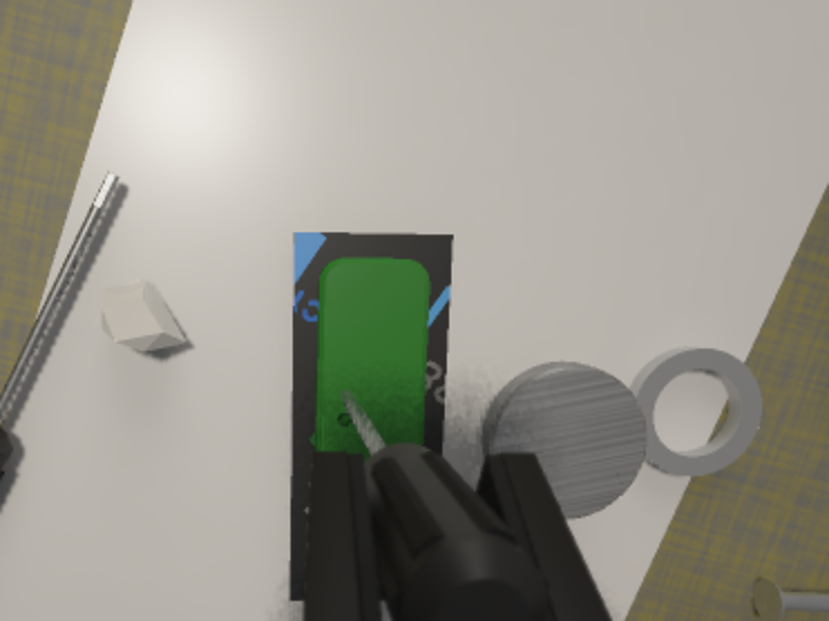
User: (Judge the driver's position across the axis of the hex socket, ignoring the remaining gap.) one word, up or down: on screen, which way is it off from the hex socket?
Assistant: up

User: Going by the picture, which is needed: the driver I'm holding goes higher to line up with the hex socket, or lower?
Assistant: lower
